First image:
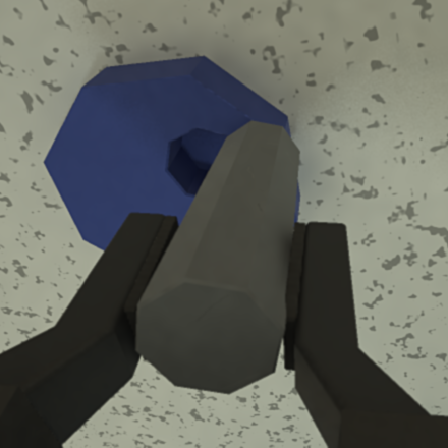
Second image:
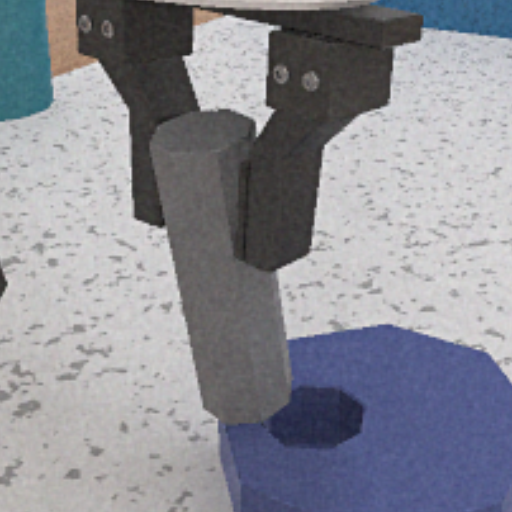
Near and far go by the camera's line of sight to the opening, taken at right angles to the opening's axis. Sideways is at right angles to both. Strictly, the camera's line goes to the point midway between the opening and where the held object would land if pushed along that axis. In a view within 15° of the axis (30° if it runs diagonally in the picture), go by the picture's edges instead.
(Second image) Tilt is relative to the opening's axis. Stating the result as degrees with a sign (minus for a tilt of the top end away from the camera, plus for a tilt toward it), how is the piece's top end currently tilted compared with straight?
+5°
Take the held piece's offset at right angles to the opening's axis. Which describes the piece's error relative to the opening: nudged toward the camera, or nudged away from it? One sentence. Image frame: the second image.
It's nudged away from the camera.
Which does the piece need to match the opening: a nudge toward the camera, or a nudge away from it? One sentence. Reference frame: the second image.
It needs a nudge toward the camera.
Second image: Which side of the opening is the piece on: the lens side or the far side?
the far side
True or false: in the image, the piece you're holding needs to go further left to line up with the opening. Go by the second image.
False
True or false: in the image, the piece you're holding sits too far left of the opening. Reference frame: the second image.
True
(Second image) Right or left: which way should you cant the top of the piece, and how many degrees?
Right, 6 degrees
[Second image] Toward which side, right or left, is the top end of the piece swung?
left
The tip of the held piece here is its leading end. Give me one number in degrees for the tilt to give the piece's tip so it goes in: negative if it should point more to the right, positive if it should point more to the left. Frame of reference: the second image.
+6°
